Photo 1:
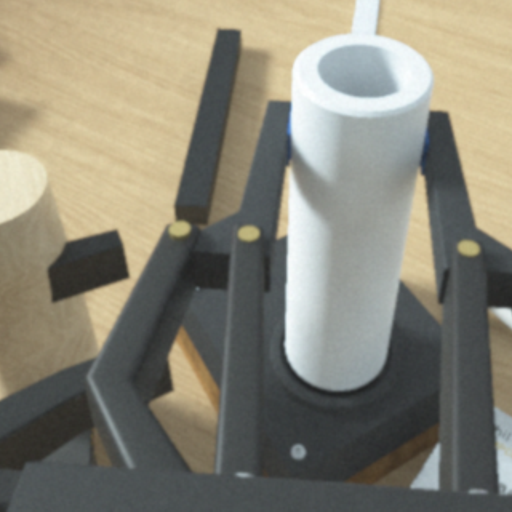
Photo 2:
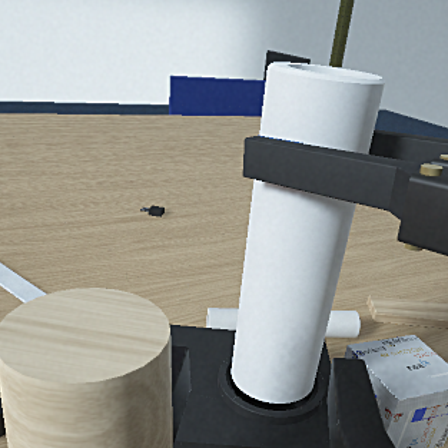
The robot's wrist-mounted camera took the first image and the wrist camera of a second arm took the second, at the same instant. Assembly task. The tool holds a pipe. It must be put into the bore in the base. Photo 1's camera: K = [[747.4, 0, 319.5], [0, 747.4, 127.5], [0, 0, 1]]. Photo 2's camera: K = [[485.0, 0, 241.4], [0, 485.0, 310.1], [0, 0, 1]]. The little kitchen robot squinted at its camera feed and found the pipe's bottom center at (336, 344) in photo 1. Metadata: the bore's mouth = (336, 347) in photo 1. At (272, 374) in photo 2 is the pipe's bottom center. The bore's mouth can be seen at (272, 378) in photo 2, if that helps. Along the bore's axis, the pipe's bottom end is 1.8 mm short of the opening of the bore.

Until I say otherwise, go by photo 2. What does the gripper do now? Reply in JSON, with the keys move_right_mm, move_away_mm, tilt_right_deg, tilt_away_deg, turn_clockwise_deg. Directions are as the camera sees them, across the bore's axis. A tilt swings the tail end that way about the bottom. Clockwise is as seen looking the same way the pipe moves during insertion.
{"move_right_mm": 0.0, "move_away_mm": 0.0, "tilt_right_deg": 0, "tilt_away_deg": 0, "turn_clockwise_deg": 0}
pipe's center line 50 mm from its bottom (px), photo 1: (345, 250)
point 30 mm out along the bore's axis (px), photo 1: (341, 294)
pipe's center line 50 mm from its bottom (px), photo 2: (290, 271)
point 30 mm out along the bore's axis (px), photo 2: (282, 320)
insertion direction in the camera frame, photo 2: [-0.10, 0.85, 0.52]
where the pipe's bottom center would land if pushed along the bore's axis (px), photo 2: (272, 378)
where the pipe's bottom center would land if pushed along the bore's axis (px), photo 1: (336, 347)
